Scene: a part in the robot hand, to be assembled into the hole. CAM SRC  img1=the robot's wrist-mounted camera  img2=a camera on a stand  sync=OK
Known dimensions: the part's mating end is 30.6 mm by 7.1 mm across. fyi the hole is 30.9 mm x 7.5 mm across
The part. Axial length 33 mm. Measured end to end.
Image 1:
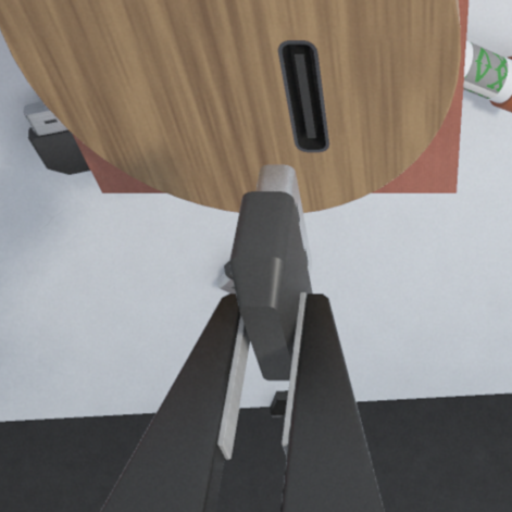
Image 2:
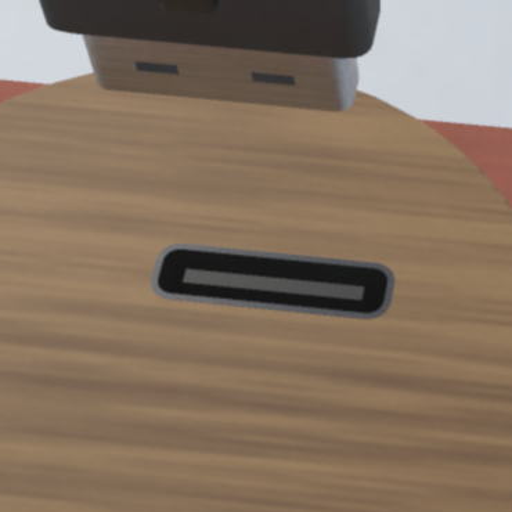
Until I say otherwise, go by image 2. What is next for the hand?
It's lined up and straight, so guide it straight in.
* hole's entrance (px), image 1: (305, 100)
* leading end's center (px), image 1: (287, 219)
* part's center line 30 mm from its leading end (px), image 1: (271, 334)
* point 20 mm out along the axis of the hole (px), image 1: (297, 154)
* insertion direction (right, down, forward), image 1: [0.00, -0.82, 0.58]
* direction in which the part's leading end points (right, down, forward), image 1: [0.00, -0.81, 0.58]
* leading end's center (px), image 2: (227, 78)
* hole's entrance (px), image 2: (272, 281)
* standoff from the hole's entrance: 40.5 mm
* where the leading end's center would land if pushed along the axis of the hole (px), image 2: (271, 280)
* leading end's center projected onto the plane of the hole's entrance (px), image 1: (305, 100)
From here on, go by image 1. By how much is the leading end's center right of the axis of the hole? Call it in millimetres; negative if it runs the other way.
0.0
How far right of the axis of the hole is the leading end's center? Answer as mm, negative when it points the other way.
0.0
